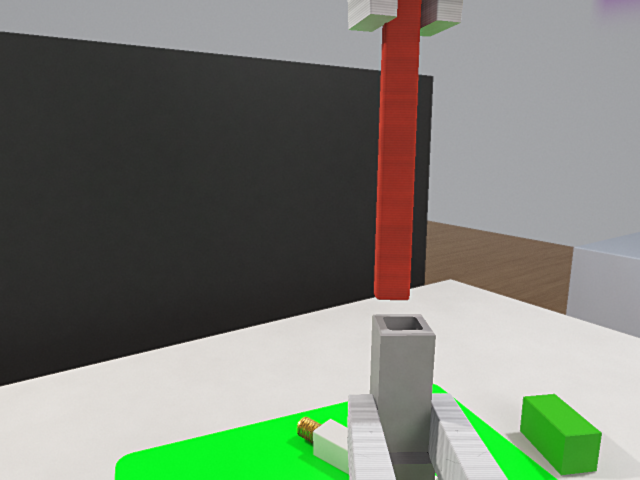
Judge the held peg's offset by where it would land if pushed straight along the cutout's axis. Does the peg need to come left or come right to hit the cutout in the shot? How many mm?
Right, 2.9 mm
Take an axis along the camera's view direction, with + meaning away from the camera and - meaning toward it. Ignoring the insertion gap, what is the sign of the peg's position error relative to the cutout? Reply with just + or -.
+
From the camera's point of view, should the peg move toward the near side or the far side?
Toward the near side.
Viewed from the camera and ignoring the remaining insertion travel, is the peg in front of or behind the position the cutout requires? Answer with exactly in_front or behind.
behind
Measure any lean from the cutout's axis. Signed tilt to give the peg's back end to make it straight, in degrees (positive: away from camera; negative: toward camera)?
-7°
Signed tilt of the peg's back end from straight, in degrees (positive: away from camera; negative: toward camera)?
+7°
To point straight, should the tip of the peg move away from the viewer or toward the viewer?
away
